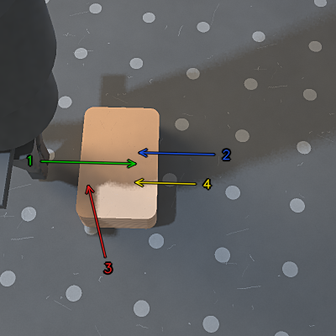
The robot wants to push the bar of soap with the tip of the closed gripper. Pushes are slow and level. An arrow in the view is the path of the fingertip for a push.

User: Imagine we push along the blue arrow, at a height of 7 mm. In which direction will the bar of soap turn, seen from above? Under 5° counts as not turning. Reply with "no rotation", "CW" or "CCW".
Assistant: CCW
